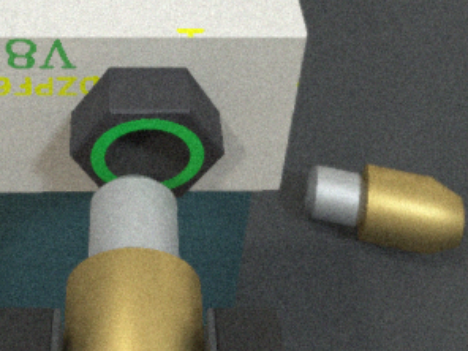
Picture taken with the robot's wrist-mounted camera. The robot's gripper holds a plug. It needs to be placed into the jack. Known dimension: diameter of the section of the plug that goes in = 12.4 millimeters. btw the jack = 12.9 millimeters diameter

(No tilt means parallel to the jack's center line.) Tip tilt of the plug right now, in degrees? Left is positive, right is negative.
-1.6°
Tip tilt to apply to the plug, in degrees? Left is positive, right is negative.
+1.6°
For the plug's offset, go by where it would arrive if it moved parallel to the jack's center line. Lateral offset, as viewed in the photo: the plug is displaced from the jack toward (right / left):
Left
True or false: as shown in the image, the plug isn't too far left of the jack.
False
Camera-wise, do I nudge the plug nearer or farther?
nearer
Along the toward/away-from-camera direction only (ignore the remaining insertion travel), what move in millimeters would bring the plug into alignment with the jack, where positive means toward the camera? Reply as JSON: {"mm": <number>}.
{"mm": 2}
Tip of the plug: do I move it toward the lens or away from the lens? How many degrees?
Toward the lens, 1.8°
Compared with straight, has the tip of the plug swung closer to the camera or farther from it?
farther
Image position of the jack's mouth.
[147, 157]
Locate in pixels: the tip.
[133, 194]
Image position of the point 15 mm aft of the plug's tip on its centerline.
[133, 296]
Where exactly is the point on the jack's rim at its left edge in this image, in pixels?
[104, 158]
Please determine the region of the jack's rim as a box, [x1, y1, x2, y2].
[104, 128, 190, 184]
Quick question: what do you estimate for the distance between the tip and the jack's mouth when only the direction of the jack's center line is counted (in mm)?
4
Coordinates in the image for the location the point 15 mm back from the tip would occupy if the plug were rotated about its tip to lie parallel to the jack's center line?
[136, 298]
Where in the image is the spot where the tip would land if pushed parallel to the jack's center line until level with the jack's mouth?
[132, 167]
